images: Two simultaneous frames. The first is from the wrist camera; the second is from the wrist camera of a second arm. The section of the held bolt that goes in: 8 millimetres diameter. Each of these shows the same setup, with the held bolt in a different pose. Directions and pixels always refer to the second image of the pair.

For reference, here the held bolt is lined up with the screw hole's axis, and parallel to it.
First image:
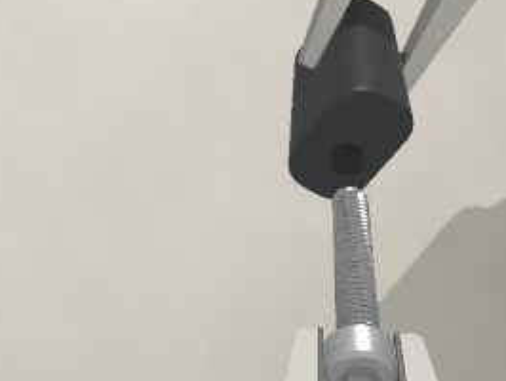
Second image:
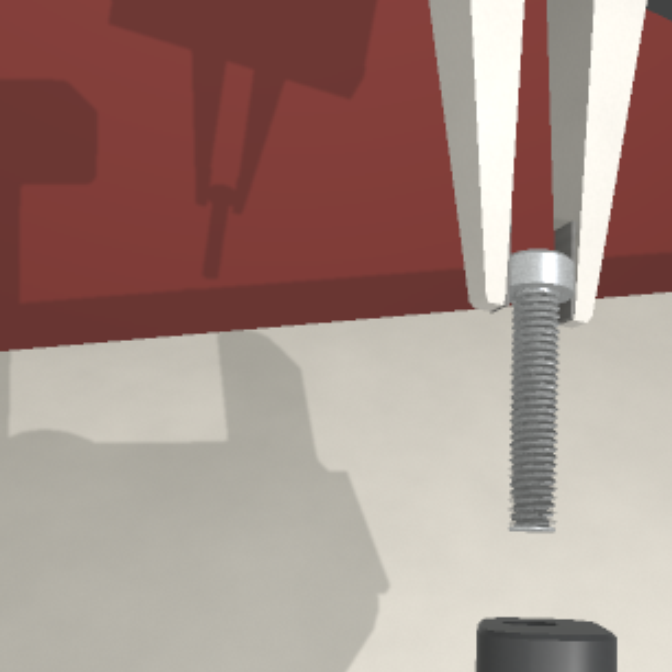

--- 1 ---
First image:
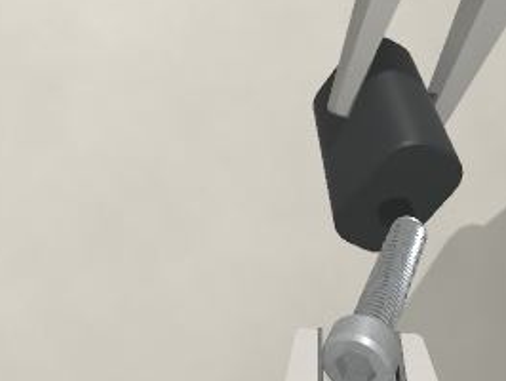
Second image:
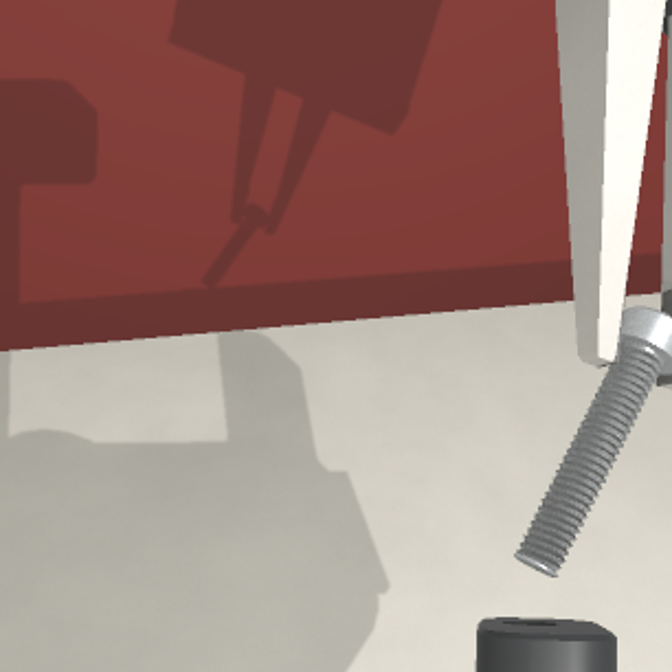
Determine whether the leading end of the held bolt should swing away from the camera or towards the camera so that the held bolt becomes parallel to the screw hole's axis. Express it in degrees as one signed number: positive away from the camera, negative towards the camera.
6.1

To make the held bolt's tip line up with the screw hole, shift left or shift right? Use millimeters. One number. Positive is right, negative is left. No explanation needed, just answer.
-0.6

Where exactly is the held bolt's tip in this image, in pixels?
(534, 567)
